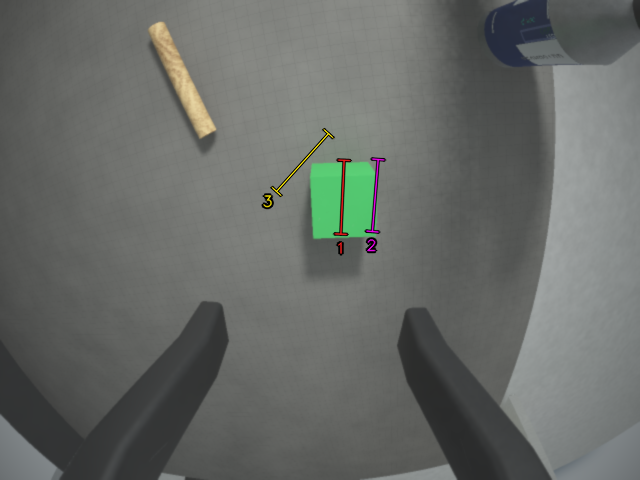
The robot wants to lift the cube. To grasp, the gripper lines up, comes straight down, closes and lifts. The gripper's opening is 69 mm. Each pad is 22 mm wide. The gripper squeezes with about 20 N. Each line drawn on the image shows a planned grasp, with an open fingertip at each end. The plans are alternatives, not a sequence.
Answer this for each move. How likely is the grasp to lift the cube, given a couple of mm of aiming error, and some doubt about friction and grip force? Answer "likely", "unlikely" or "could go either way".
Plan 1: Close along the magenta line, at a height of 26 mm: likely
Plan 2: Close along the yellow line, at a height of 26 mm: unlikely
